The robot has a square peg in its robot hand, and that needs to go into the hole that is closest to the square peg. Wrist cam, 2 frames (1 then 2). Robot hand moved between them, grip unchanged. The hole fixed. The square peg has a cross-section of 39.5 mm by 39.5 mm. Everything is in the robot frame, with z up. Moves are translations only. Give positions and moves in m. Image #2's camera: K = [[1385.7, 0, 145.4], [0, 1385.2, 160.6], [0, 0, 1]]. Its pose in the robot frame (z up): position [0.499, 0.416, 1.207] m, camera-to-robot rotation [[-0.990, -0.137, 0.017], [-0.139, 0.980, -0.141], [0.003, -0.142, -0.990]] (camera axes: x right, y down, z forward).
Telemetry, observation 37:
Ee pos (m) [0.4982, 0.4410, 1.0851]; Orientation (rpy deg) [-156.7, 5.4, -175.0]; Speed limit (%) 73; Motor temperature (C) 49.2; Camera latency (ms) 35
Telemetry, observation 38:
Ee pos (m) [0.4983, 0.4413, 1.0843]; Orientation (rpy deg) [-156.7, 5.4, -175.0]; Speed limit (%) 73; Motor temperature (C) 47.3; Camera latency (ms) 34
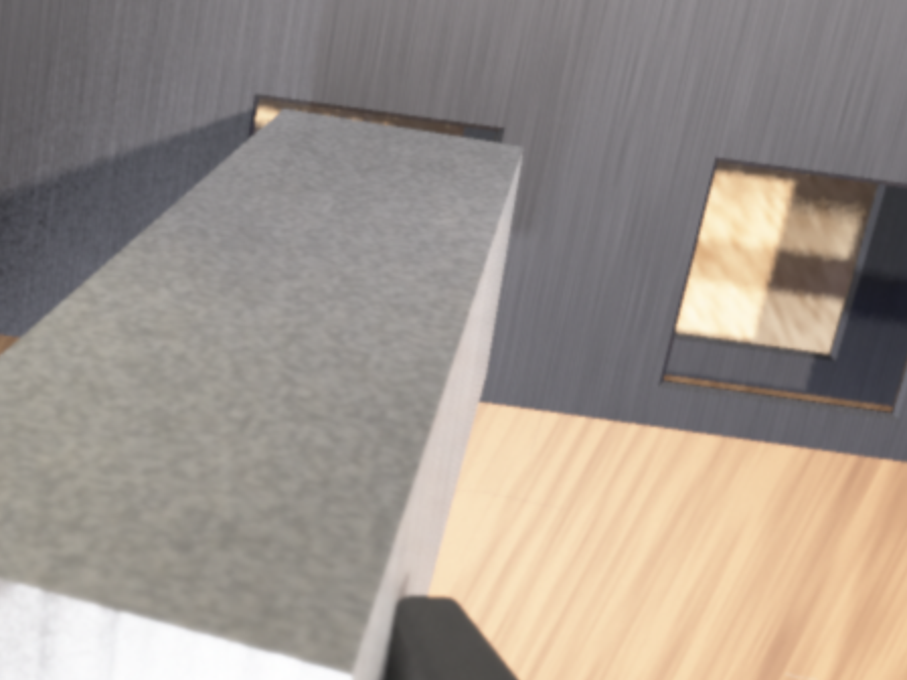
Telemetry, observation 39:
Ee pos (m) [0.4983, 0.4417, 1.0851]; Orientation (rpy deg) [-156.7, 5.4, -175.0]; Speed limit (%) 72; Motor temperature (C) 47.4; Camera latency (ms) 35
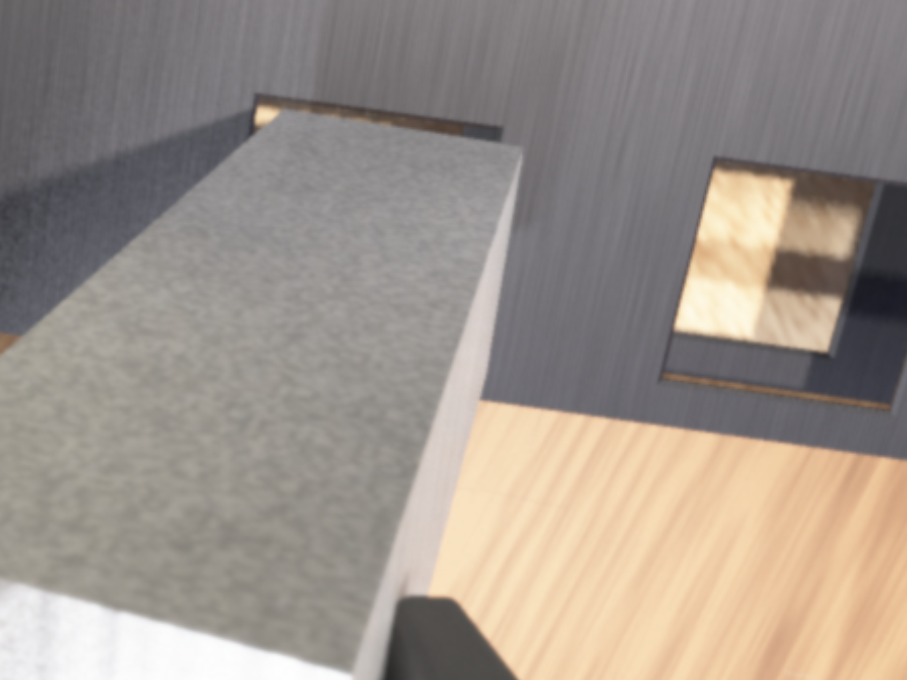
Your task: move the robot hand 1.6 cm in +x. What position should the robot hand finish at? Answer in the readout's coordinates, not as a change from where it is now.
[0.5143, 0.4417, 1.0851]
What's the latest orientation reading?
[-156.7, 5.4, -175.0]
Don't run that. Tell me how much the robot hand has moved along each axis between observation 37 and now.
[0.0001, 0.0007, 0.0000]
